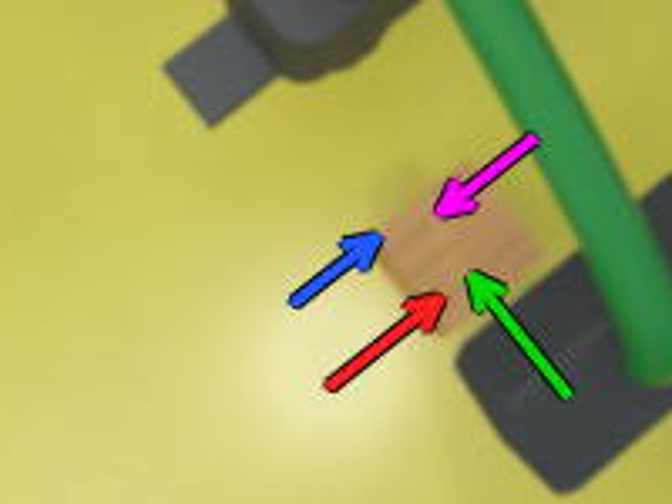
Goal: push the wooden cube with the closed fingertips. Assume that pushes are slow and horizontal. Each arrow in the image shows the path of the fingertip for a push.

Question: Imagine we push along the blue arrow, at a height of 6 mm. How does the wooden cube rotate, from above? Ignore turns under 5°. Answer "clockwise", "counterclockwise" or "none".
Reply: clockwise
